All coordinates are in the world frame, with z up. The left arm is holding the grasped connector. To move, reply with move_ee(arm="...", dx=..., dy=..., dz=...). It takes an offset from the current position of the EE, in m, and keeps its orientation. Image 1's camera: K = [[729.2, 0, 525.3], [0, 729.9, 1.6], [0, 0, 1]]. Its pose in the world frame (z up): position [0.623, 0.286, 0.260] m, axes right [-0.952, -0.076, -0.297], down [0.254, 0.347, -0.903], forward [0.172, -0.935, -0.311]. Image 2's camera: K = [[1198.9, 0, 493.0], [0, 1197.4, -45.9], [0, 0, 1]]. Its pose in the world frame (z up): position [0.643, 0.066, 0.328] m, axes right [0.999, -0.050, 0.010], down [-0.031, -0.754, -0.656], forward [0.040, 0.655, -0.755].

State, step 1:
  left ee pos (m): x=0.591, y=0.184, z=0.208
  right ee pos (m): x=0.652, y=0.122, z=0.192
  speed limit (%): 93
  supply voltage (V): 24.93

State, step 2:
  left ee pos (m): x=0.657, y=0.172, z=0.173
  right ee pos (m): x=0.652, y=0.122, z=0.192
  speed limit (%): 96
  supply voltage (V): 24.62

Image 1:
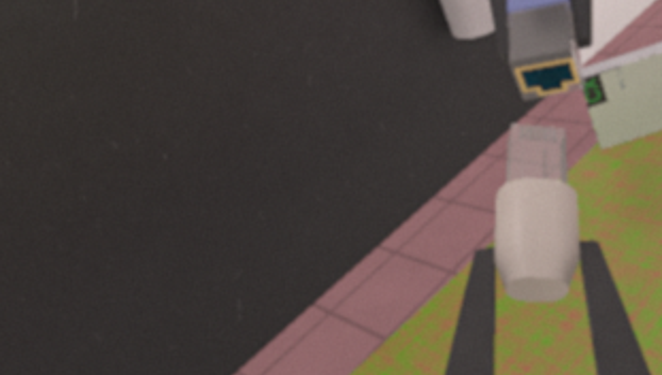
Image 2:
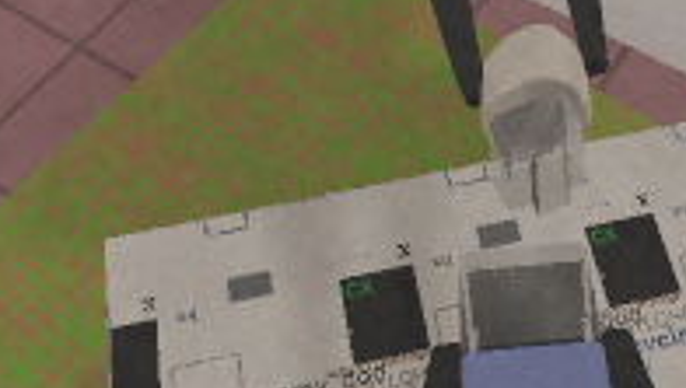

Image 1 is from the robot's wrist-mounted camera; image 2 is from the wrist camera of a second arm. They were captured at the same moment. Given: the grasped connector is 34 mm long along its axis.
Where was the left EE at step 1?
x=0.591, y=0.184, z=0.208
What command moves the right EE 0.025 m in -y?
move_ee(arm="right", dx=0.000, dy=-0.025, dz=0.000)
